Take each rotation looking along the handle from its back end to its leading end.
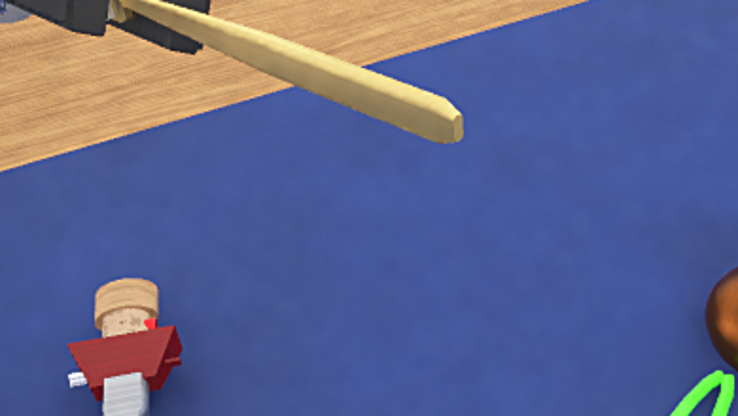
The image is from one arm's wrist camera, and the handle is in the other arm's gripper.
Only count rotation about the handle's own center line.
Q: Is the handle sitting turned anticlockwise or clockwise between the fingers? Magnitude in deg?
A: clockwise, 29 deg
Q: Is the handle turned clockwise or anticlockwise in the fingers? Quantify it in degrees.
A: clockwise, 29 deg
